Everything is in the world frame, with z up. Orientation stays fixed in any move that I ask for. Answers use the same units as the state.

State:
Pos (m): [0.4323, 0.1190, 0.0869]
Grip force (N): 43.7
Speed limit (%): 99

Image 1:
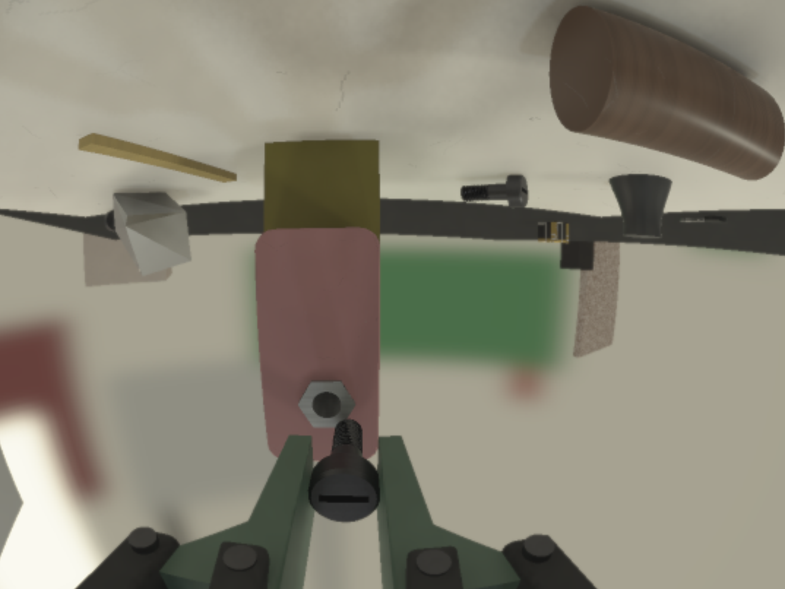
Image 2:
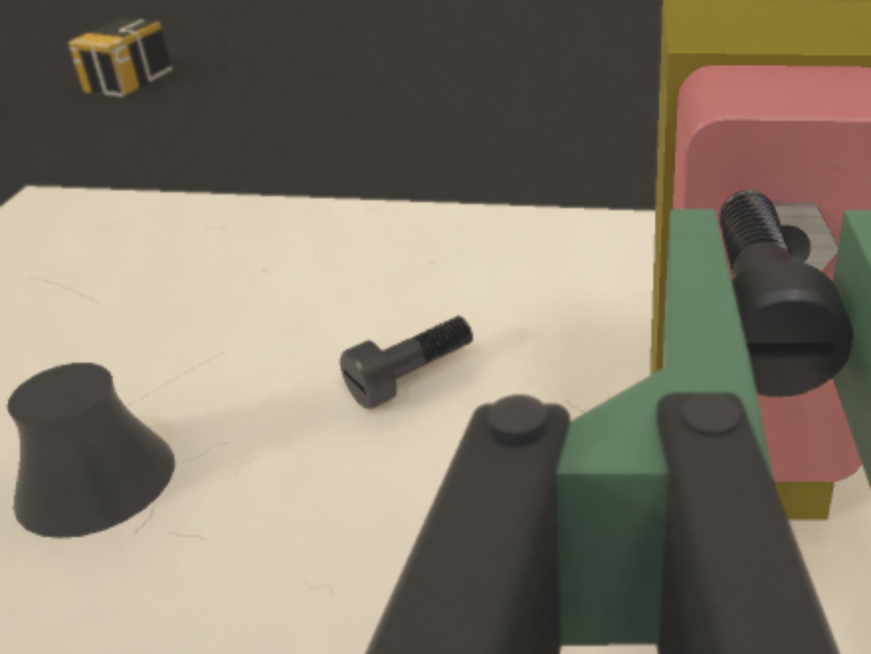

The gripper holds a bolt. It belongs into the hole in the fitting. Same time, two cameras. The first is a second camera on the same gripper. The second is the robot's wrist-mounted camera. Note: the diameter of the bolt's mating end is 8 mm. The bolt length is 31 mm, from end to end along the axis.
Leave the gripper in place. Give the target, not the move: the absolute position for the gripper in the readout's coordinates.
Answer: [0.4323, 0.1190, 0.0869]

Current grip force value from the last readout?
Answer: 43.7 N
